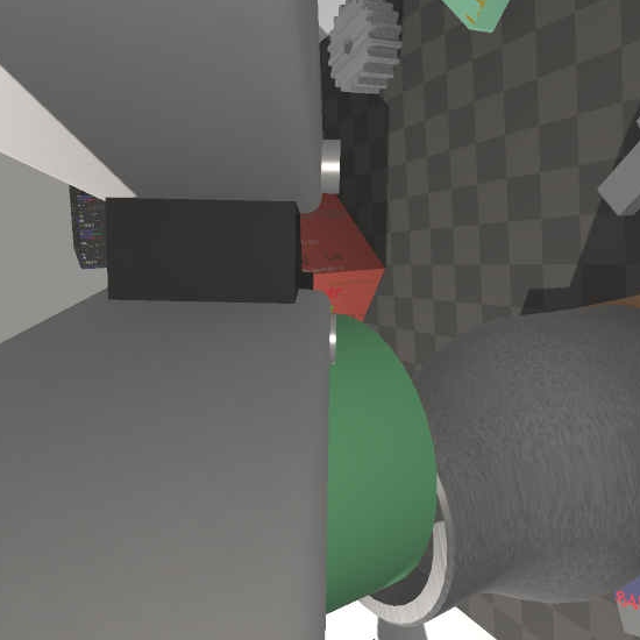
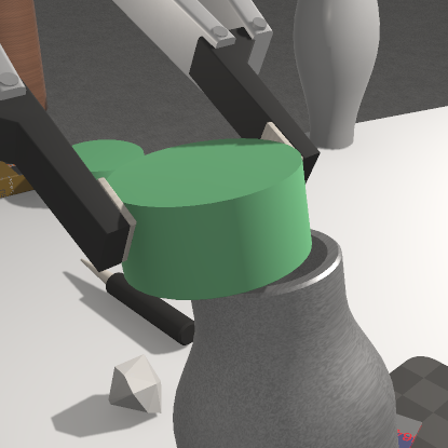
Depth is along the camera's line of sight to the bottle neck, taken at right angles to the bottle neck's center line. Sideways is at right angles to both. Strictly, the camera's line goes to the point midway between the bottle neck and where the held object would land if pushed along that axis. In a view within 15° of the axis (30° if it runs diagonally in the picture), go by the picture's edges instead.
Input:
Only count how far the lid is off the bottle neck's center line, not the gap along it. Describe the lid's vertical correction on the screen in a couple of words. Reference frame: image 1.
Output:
Move it down
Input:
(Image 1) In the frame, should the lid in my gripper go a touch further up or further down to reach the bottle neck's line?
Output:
down
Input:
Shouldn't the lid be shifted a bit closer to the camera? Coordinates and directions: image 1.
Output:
No
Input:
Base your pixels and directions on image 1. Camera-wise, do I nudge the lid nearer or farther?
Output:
farther
